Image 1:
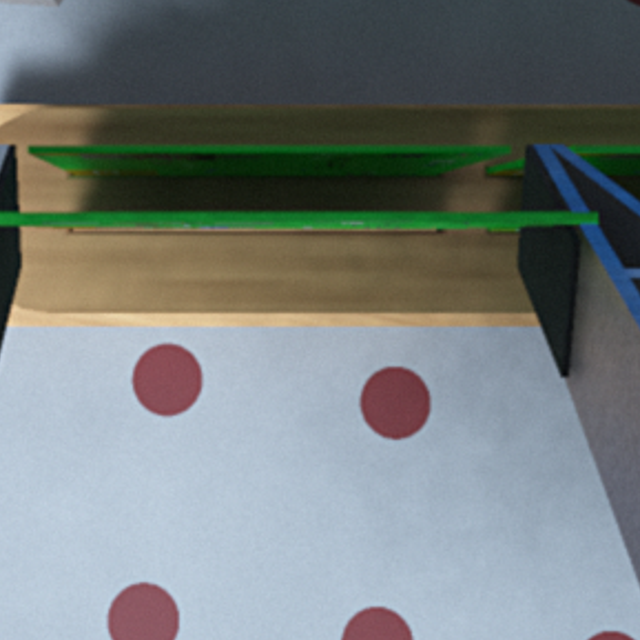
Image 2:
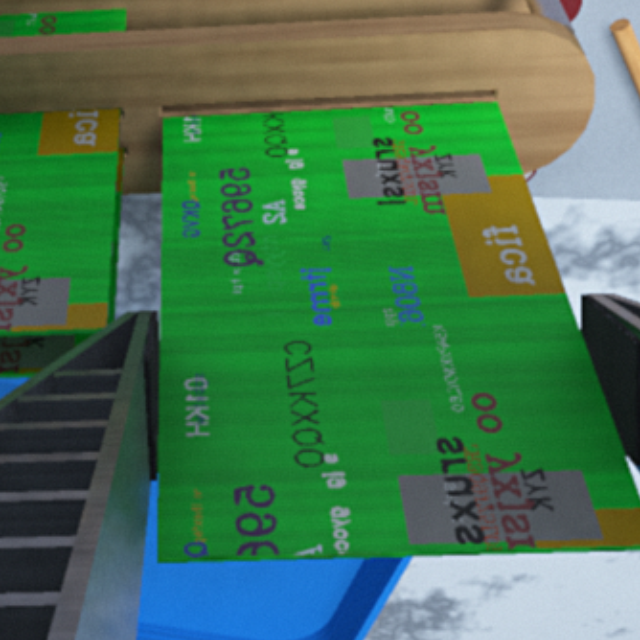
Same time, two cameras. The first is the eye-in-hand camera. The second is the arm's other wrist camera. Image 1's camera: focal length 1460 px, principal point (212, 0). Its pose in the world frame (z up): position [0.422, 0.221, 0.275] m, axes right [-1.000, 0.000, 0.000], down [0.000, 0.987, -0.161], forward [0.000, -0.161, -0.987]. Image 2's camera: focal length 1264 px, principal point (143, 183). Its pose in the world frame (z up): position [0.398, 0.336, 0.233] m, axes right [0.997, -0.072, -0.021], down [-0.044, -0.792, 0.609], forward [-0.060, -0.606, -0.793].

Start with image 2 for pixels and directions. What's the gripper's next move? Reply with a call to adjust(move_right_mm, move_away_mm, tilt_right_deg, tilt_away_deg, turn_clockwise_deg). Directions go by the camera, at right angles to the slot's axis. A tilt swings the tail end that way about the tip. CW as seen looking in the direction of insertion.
adjust(-0.1, 0.0, 0, 0, 0)
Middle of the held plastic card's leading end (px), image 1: (255, 226)
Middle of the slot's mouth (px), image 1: (255, 226)
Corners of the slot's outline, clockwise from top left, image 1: (76, 222), (434, 222), (435, 230), (76, 230)
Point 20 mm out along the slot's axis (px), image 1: (260, 224)
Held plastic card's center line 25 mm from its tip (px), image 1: (261, 224)
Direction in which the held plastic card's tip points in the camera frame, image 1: [0.00, 0.16, 0.99]
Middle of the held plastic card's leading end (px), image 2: (328, 111)
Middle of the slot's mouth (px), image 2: (327, 103)
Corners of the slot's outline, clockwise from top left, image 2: (168, 107), (488, 92), (487, 98), (168, 113)
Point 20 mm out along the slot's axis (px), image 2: (339, 176)
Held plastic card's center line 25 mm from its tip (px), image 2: (345, 206)
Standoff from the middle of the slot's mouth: 2.4 mm
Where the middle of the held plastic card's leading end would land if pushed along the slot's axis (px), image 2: (327, 103)
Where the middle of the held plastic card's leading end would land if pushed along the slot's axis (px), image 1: (255, 226)
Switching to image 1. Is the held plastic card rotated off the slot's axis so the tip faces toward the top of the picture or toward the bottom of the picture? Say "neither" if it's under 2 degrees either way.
neither
